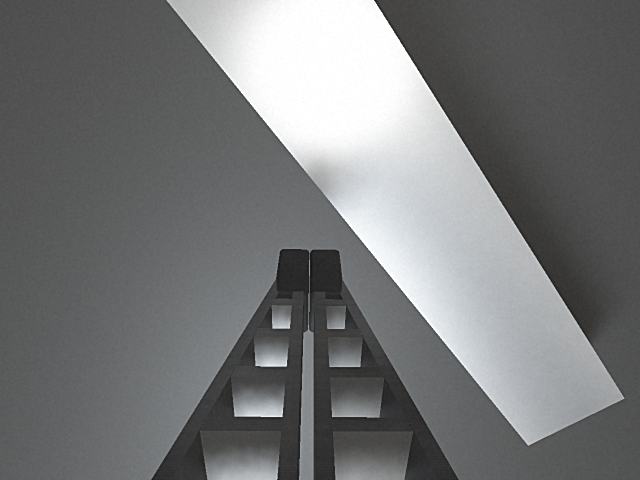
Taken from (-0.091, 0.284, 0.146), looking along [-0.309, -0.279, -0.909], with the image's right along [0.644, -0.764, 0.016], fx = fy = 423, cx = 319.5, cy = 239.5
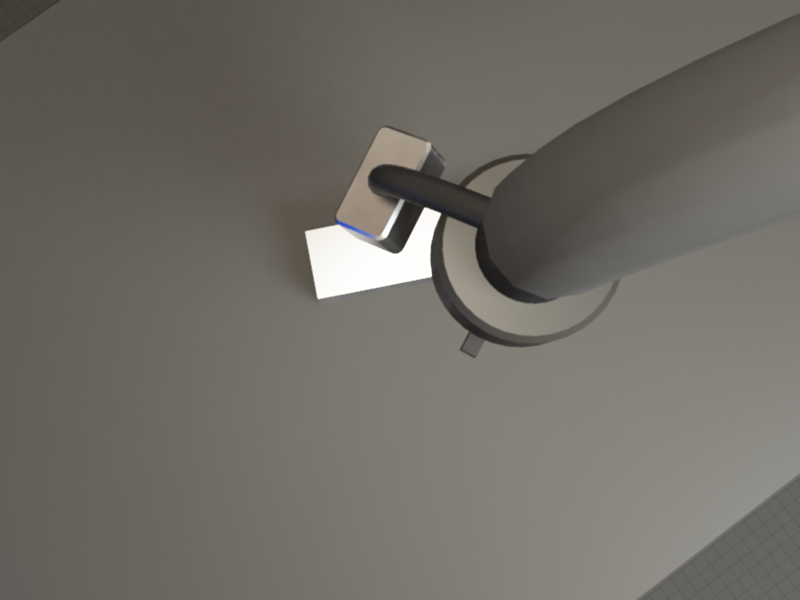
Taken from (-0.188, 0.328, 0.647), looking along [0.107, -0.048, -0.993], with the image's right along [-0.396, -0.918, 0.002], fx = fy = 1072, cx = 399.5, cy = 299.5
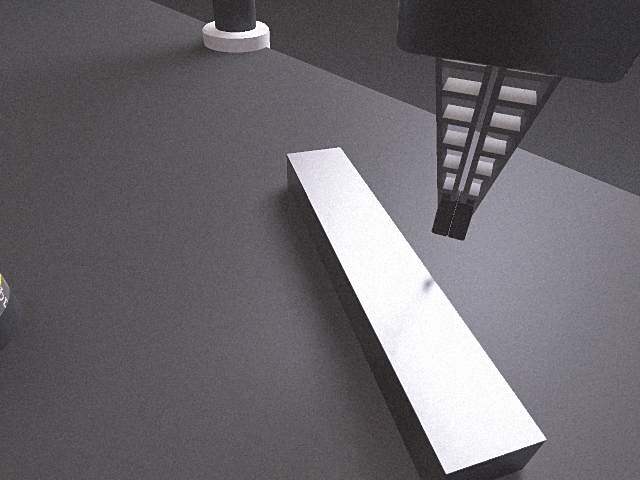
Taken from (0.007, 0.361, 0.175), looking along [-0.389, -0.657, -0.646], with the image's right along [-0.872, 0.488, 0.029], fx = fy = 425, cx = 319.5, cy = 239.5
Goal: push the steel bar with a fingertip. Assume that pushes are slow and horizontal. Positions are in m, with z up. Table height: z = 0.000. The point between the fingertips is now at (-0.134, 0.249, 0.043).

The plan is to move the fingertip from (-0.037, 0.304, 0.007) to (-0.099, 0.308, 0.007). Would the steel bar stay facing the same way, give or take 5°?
No
